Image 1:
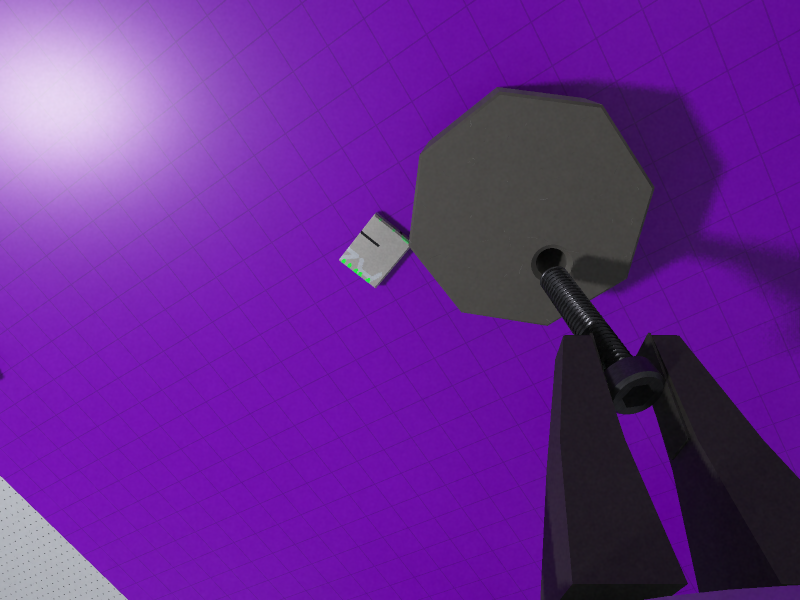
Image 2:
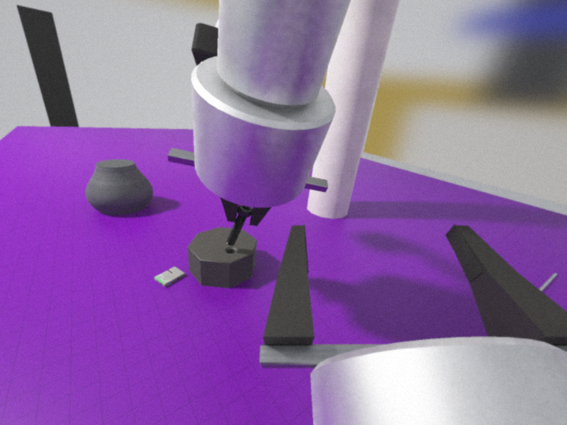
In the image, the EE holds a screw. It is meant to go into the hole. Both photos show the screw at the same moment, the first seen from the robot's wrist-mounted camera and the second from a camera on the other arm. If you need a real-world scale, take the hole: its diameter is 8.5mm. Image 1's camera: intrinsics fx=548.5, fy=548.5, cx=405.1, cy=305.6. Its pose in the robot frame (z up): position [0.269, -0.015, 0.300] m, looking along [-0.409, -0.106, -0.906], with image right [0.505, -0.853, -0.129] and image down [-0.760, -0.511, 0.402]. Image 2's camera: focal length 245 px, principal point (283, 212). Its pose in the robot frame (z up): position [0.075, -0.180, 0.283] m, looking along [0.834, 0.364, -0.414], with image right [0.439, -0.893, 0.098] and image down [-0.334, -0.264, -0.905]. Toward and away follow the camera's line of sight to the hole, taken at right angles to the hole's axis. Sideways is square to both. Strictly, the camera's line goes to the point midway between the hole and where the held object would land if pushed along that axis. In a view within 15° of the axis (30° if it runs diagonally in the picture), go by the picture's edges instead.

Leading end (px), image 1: (553, 277)
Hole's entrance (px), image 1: (551, 264)
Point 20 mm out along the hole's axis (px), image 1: (560, 290)
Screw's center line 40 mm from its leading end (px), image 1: (628, 381)
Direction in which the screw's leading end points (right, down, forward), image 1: [-0.18, -0.59, 0.79]
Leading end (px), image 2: (230, 242)
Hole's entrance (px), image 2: (231, 250)
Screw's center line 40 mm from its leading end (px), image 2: (244, 211)
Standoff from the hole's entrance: 0.87 cm
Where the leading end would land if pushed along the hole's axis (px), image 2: (230, 250)
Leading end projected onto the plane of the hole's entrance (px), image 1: (549, 266)
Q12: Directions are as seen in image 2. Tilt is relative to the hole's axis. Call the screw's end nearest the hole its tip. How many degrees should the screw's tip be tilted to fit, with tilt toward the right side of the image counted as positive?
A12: 16°
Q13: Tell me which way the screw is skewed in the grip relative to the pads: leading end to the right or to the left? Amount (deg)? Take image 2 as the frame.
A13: Left, 10°
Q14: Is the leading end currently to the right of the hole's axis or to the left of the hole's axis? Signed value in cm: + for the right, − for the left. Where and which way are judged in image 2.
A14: -0.06
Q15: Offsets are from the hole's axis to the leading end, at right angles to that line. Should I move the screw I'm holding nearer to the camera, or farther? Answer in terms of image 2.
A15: I should move it farther.
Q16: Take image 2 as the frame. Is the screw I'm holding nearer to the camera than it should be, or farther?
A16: It's nearer than it should be.
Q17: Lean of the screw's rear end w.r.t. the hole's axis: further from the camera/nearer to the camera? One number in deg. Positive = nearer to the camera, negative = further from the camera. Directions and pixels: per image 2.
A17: 15
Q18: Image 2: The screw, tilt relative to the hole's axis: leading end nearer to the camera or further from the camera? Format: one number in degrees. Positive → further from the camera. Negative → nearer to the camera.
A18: 15
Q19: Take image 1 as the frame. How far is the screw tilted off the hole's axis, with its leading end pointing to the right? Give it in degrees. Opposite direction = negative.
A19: -11
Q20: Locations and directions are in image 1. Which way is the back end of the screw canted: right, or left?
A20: It's canted right.
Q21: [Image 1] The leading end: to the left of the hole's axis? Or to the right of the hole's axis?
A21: Left
